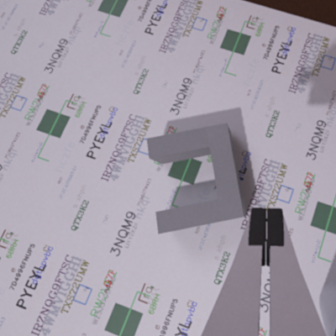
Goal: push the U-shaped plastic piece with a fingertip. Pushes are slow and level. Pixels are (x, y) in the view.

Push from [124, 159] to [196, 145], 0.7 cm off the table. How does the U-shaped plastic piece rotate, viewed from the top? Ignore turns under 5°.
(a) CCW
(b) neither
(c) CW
c
